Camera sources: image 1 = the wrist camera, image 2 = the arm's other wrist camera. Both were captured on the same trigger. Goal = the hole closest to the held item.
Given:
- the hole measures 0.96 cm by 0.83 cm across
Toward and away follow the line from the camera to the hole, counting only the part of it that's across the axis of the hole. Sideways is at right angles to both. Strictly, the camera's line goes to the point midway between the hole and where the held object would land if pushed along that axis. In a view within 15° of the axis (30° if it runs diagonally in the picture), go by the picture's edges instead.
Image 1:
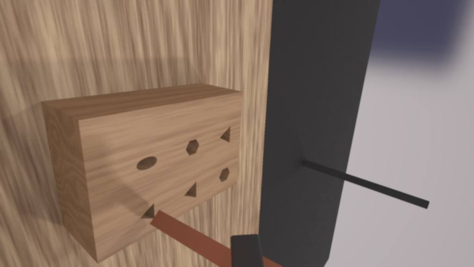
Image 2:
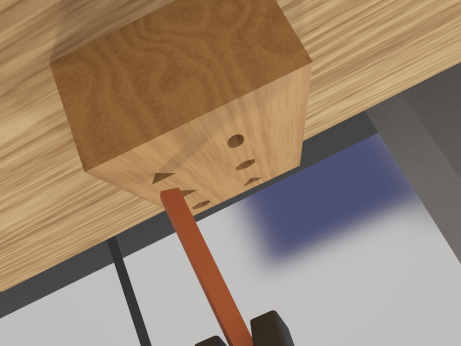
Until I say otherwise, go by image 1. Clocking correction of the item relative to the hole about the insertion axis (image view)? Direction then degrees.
CW 9 deg
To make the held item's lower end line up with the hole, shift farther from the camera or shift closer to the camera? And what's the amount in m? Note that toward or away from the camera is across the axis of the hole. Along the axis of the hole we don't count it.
closer, 0.0004 m
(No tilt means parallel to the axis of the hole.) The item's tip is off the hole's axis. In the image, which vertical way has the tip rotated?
Down
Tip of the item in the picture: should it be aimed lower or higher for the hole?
higher
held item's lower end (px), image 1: (157, 218)
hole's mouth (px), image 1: (149, 213)
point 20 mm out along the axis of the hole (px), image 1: (175, 231)
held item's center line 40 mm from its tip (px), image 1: (218, 254)
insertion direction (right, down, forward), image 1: [-0.78, -0.25, 0.57]
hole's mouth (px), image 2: (161, 177)
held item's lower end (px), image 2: (166, 192)
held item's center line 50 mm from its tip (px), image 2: (235, 336)
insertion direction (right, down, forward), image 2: [-0.40, -0.87, 0.29]
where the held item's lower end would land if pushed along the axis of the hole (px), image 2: (160, 177)
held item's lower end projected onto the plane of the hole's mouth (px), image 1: (150, 213)
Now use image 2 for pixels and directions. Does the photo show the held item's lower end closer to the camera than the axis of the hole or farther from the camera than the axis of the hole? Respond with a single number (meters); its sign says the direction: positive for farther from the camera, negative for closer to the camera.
+0.0003
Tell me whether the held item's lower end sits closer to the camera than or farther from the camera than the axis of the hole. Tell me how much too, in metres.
farther, 0.0003 m
